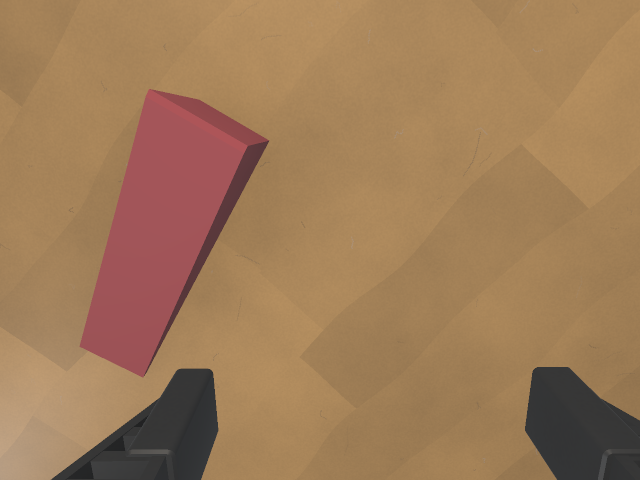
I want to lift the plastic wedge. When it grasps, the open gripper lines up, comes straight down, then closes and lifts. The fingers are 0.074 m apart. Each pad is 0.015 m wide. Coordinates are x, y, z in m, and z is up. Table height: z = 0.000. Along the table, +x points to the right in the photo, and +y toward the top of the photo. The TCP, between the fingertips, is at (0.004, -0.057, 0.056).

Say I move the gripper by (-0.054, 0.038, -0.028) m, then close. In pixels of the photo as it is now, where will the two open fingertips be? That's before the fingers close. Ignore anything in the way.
(40, 220) and (302, 218)

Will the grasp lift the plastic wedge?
No

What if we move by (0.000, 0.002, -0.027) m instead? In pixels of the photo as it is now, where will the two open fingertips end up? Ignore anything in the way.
(238, 340) and (486, 338)
